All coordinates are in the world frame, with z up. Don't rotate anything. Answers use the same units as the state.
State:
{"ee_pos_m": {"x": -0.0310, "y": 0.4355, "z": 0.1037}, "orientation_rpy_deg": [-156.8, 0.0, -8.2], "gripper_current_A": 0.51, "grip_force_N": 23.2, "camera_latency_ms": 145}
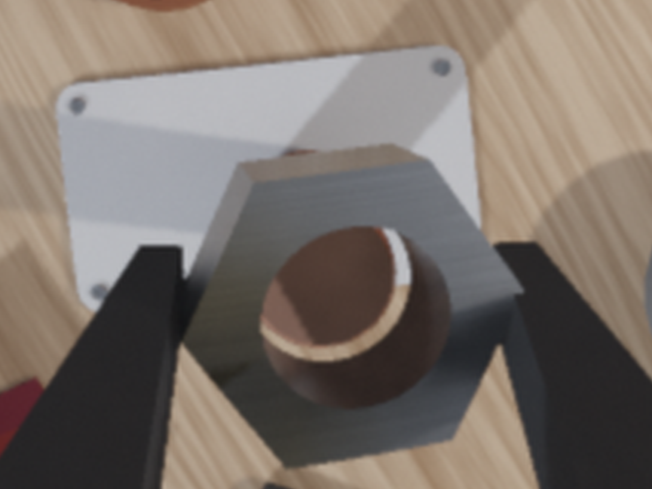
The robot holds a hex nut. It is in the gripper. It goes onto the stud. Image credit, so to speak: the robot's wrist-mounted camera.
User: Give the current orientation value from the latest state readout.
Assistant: [-156.8, 0.0, -8.2]
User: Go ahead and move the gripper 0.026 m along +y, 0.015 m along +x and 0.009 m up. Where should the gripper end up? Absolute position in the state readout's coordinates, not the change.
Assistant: {"x": -0.0160, "y": 0.4615, "z": 0.1127}
